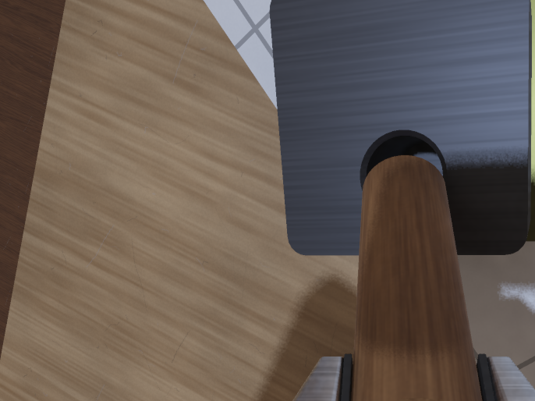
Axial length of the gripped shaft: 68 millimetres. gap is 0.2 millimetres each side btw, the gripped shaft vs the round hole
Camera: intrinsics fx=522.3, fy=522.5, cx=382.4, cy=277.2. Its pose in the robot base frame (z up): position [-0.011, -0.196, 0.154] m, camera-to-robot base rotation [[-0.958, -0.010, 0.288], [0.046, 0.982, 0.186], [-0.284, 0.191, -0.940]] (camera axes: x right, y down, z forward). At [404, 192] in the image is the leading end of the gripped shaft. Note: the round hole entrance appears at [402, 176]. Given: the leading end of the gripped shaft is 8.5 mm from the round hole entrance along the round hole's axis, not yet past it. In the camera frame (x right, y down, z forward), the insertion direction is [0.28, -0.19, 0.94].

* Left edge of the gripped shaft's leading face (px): [363, 198]
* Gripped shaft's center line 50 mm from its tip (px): [412, 348]
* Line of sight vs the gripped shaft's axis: 32°
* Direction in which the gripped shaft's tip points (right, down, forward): [0.00, -0.66, 0.75]
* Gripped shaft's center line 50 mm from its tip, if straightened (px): [324, 205]
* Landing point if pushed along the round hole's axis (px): [412, 191]
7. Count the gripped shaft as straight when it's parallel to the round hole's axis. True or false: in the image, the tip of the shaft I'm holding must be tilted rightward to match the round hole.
True
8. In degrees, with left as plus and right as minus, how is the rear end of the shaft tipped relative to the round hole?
-14°
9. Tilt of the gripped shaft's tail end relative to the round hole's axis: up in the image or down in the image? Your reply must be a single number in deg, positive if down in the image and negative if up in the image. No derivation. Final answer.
30
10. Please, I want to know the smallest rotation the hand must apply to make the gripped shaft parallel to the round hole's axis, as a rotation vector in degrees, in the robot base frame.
[31, 14, 0]
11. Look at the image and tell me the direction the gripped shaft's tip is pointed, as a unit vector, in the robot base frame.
[0.22, -0.51, -0.83]
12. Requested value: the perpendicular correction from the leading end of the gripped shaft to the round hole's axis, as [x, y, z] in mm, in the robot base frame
[2.5, -4.0, 0.0]
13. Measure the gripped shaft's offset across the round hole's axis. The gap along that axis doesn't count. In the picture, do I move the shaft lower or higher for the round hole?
Move it higher in the picture.
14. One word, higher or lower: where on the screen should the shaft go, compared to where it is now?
higher
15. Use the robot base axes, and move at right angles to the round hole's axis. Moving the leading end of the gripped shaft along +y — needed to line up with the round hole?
No
